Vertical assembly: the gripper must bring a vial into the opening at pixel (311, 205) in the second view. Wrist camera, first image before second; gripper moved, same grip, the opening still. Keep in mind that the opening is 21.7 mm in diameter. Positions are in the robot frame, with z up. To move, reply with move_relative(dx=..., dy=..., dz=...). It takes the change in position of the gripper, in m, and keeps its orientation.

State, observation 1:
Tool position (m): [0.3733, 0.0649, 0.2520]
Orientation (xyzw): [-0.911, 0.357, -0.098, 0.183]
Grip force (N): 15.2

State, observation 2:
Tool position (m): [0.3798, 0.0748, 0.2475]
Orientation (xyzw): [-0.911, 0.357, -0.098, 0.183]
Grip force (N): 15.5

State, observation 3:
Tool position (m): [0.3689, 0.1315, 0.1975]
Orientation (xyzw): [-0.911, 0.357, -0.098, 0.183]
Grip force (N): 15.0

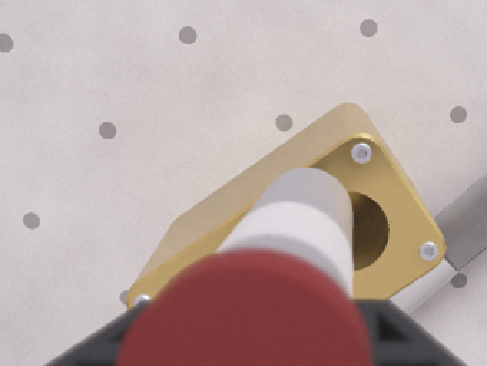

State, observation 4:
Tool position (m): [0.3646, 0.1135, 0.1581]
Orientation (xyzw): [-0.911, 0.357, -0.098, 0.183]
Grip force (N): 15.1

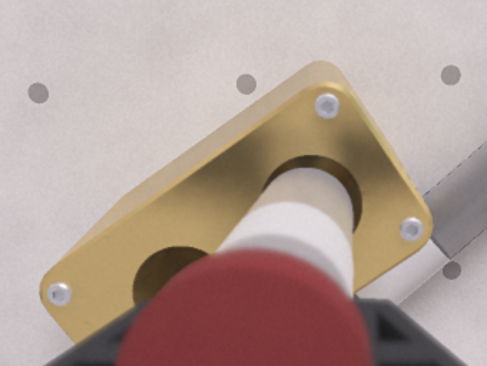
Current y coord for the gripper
0.1135
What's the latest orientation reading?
[-0.911, 0.357, -0.098, 0.183]
